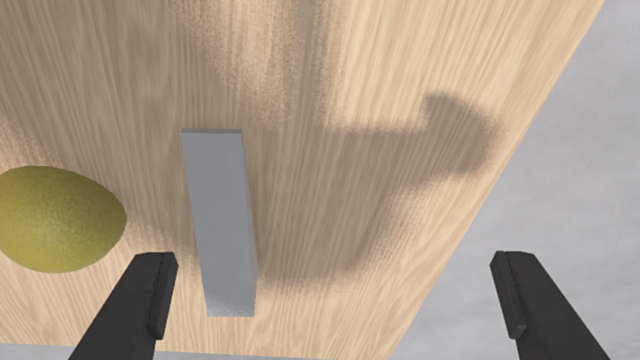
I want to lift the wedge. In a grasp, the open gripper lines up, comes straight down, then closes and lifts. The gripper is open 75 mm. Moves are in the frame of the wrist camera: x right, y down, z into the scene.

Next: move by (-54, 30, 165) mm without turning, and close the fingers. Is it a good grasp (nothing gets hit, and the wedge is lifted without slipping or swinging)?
Yes

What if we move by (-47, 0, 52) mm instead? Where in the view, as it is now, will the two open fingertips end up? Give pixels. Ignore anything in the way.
(81, 234) and (301, 233)

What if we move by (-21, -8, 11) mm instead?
(106, 218) and (395, 218)

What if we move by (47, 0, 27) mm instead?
(363, 243) and (619, 242)
